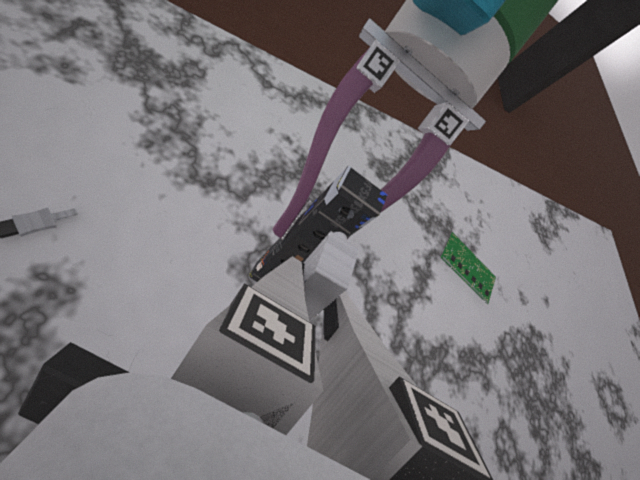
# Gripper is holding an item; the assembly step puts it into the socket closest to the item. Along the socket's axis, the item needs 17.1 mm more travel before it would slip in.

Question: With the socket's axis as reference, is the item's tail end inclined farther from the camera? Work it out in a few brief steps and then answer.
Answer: Leading end at (324, 253)
20 mm back along its center line: (312, 284)
If it were straight, that would be at (308, 288)
The difference has a component of 4.1 px closer to the camera
At about 0.99 px/mm, that's 4.1 / 0.99 = 4.1 mm
Its tail end leans asin(4.1 / 20) = 12° that way, so its leading end points farther from the camera
=> No
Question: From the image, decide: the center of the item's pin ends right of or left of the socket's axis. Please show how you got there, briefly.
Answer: Leading end at (324, 253), socket at (331, 224)
Gap along the axis ≈ 17.1 mm
Pushed straight in, it lands at (337, 227)
Its miss has a component of 5.8 px right
Scale that way ≈ 1.99 px/mm
Offset = 5.8 / 1.99 = 2.9 mm
=> Right
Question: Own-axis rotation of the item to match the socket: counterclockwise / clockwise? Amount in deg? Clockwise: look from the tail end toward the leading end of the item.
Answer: Clockwise, 4 degrees
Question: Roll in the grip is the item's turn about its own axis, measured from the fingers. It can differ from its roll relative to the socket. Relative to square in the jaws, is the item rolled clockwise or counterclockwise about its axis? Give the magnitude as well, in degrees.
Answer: Counterclockwise, 1 degree
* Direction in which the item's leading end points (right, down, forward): [0.28, -0.65, 0.71]
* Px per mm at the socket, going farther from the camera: 1.2
